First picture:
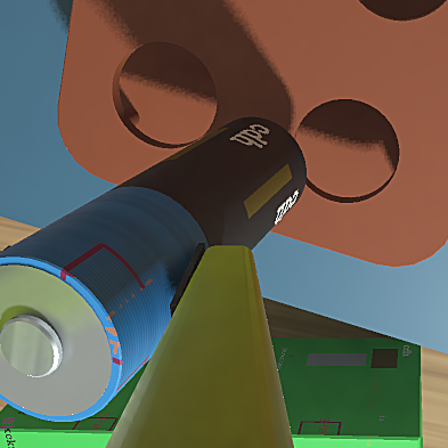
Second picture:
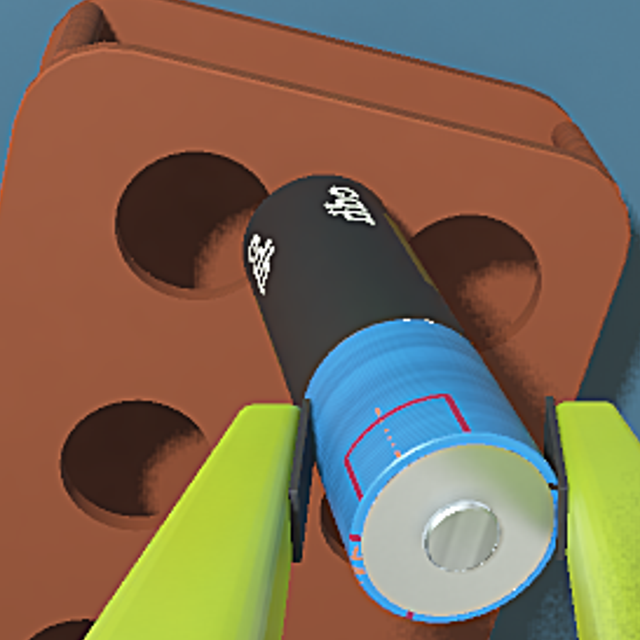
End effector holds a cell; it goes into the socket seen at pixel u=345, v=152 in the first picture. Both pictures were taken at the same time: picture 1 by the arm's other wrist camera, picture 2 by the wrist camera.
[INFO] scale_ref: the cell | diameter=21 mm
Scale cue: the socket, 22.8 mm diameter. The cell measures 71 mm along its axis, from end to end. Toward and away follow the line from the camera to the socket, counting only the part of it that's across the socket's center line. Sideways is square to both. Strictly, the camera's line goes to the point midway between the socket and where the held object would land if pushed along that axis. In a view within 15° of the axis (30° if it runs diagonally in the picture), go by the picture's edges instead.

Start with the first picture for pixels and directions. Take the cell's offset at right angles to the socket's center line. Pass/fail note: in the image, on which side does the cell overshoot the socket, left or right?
Left
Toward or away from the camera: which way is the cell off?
Away from the camera
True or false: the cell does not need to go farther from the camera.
True
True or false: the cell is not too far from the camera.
False
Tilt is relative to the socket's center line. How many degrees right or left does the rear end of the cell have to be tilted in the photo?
7° right.
